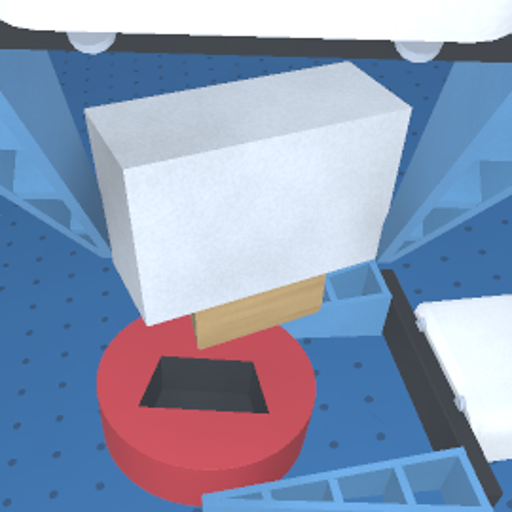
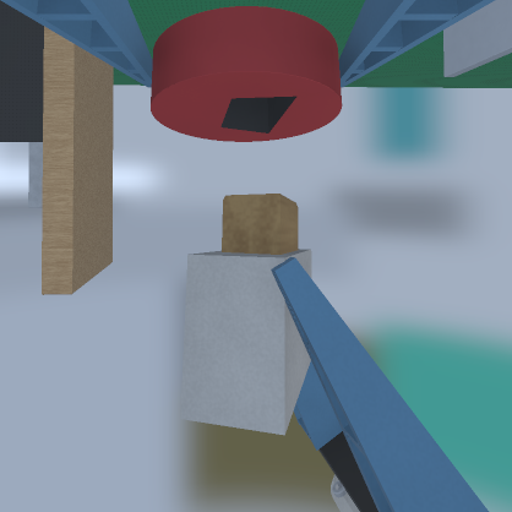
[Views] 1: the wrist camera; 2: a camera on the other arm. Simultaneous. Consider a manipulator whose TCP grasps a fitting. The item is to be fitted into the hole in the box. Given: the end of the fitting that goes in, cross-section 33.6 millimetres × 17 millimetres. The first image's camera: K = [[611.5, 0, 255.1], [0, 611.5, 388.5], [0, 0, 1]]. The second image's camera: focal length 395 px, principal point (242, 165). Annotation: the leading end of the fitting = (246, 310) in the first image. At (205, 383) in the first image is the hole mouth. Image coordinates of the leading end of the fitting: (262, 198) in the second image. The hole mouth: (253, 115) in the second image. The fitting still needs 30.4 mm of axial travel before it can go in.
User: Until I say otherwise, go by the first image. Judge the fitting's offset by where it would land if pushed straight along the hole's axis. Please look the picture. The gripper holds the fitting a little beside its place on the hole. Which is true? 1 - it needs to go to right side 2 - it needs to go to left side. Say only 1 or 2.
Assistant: 2
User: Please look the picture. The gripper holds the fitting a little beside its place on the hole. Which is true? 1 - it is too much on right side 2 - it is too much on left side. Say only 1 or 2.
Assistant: 1
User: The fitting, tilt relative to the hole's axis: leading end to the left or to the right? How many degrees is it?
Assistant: 4 degrees right
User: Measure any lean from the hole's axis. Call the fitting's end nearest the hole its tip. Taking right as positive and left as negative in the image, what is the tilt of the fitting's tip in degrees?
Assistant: 4°
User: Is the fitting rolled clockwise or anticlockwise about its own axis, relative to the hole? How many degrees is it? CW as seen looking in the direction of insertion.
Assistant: 26 degrees anticlockwise
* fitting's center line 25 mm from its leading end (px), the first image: (248, 226)
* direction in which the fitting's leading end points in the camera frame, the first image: [-0.03, 0.65, 0.76]
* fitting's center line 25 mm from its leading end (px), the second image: (261, 283)
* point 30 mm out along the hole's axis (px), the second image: (255, 201)
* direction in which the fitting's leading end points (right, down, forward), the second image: [0.02, -0.99, 0.17]
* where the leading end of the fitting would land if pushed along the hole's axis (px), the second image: (260, 105)
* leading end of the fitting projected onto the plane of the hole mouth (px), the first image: (237, 386)
